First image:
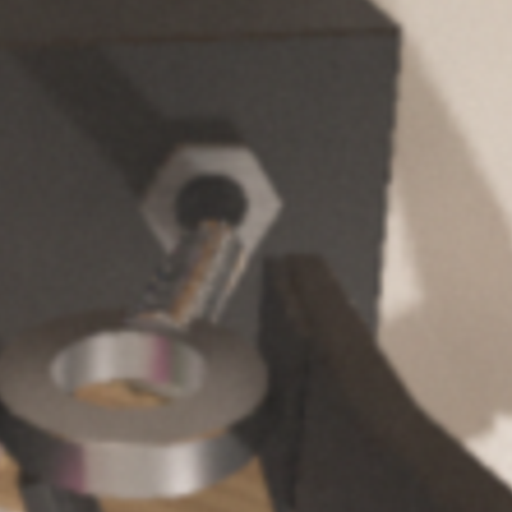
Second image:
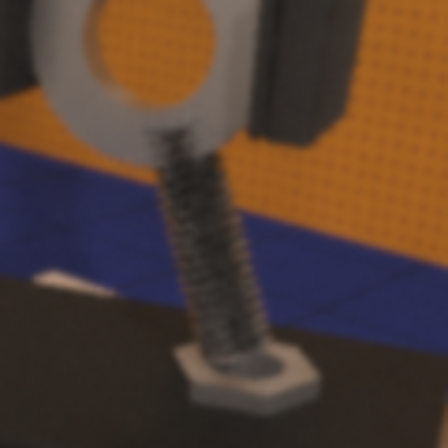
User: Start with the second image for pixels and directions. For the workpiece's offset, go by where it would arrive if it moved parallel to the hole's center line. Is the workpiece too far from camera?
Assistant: No
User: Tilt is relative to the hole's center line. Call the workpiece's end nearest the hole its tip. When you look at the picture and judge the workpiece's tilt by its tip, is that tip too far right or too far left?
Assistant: The tip is too far right.
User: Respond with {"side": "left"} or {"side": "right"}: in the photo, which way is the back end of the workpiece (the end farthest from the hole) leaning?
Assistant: {"side": "left"}
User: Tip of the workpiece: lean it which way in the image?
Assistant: Left
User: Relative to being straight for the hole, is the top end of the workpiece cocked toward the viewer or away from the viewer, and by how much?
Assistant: Away from the viewer, 6.5°
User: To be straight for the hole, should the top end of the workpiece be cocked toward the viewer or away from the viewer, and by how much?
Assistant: Toward the viewer, 6.5°
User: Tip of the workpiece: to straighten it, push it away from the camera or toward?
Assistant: Away
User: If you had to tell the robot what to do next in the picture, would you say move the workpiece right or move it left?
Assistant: I'd say move it right.
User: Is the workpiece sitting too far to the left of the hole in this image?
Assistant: Yes
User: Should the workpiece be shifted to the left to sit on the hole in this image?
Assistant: No
